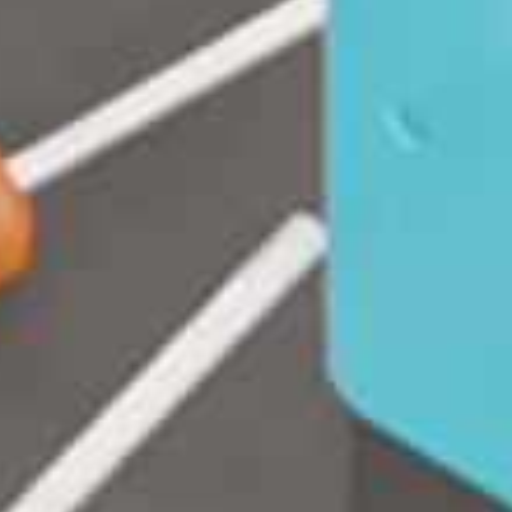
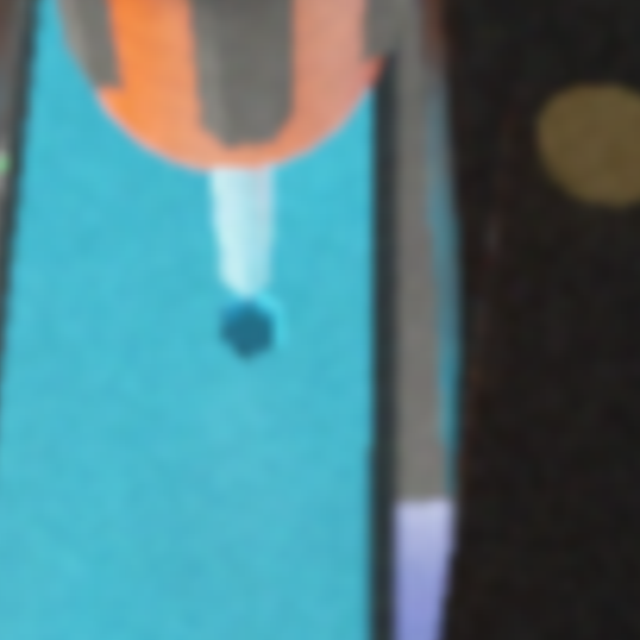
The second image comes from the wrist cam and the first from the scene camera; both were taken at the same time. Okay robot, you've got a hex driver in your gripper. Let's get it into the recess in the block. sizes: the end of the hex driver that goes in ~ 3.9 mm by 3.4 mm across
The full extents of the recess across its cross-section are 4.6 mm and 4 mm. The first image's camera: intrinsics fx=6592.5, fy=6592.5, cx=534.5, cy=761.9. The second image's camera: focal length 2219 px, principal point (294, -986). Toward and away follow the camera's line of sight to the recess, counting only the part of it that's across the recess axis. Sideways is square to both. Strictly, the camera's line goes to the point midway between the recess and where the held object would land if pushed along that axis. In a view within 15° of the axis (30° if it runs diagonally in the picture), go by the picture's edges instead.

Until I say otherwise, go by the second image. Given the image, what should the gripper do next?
It's lined up and straight, so guide it straight in.
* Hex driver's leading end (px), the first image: (312, 230)
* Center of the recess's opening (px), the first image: (408, 126)
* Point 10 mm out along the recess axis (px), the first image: (342, 196)
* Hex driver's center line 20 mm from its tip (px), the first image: (176, 371)
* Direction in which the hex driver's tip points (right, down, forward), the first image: [0.58, -0.66, 0.47]
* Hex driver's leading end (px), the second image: (247, 268)
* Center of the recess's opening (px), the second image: (249, 324)
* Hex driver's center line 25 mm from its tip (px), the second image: (242, 169)
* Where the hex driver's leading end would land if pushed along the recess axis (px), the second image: (249, 320)
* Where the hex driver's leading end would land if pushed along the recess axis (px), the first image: (408, 128)
